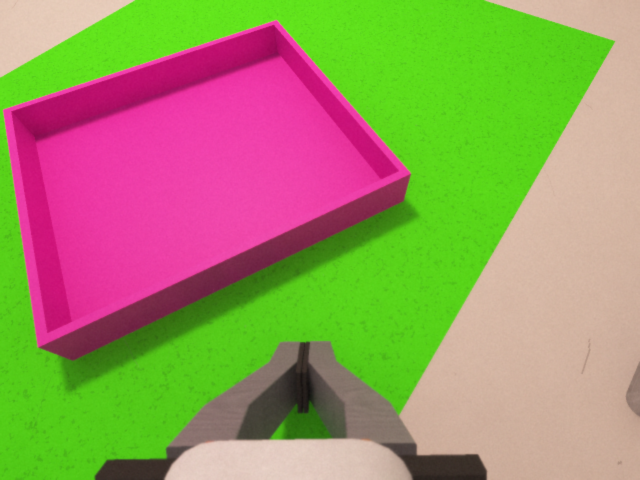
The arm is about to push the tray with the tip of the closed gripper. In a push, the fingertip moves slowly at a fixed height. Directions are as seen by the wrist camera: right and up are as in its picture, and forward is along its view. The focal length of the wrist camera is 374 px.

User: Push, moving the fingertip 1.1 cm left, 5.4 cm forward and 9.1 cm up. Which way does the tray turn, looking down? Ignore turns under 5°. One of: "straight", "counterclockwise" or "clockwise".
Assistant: counterclockwise

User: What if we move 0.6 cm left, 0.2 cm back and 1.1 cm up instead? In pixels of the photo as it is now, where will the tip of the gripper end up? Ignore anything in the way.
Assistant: (289, 334)

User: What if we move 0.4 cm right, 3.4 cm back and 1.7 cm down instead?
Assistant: (315, 449)

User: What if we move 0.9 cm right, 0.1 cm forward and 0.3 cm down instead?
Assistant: (328, 366)

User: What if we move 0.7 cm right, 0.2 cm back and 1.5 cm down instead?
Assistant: (324, 399)
